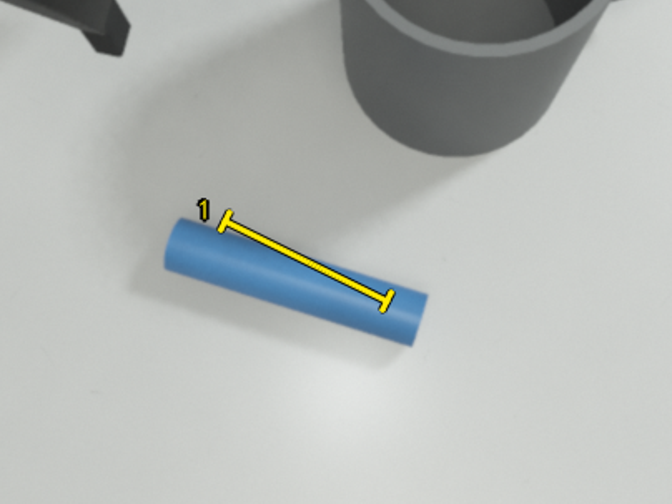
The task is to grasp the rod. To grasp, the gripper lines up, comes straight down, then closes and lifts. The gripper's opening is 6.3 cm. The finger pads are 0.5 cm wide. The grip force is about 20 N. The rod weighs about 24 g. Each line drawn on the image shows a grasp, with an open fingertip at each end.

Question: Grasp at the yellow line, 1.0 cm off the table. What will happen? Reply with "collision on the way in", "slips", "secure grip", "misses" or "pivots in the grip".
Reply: collision on the way in
